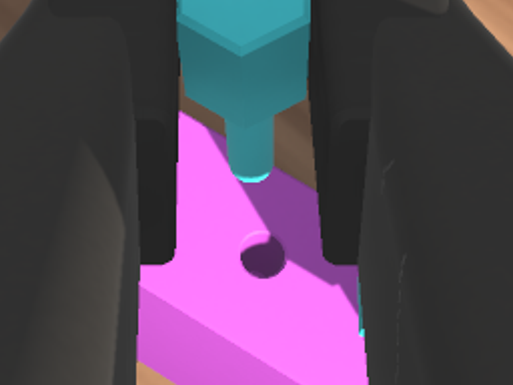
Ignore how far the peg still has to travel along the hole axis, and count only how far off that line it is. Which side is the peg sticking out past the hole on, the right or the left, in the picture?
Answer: left
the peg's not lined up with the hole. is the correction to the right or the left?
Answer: to the right
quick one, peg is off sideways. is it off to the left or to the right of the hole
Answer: to the left
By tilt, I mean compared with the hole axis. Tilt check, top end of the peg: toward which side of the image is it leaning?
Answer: Left
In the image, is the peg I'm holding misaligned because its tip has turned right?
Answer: Yes
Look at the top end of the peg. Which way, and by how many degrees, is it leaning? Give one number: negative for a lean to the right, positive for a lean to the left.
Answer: +5°
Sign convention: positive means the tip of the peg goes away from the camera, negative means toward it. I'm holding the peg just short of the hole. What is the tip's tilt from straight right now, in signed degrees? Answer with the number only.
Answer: 3
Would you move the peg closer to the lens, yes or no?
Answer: Yes
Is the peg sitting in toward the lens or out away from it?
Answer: out
